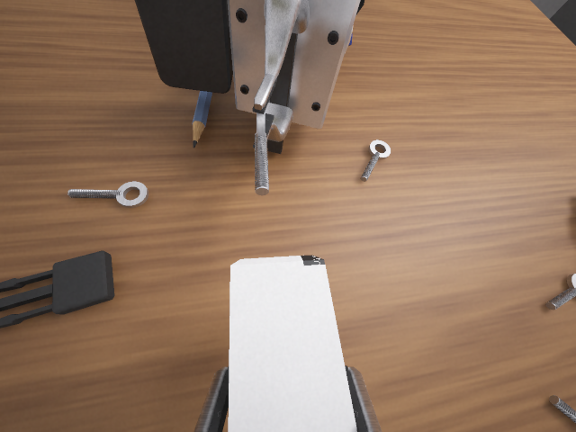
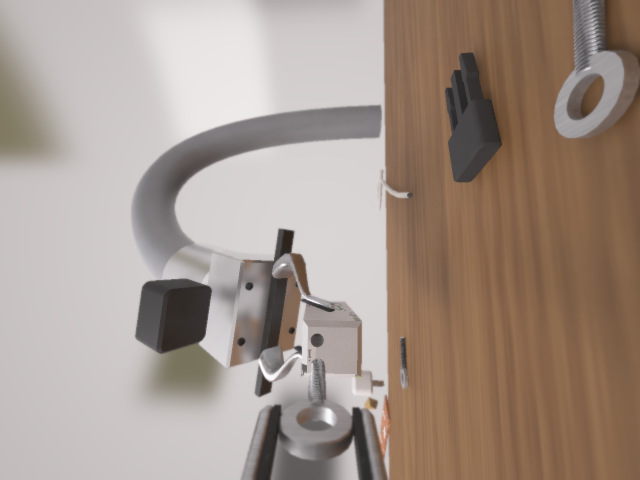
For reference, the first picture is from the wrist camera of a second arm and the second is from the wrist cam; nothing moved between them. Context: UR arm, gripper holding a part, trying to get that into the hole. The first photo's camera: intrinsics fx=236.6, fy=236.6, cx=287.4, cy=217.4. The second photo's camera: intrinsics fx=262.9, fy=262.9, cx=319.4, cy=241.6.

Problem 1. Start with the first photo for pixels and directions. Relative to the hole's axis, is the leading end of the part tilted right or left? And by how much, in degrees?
left, 2°

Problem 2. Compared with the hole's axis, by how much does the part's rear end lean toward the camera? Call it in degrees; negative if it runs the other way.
+1

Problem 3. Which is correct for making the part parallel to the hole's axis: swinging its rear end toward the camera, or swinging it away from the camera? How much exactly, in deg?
away, 1°
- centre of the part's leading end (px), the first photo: (262, 191)
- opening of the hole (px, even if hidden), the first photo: (261, 263)
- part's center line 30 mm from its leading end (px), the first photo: (260, 130)
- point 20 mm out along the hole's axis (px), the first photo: (258, 204)
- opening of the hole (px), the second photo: (317, 340)
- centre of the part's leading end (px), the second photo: (317, 365)
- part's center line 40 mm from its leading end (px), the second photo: (315, 450)
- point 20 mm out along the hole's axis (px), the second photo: (317, 355)
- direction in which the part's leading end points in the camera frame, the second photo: [0.00, 0.06, 1.00]
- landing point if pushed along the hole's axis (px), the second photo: (316, 343)
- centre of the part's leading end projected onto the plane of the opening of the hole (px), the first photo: (266, 262)
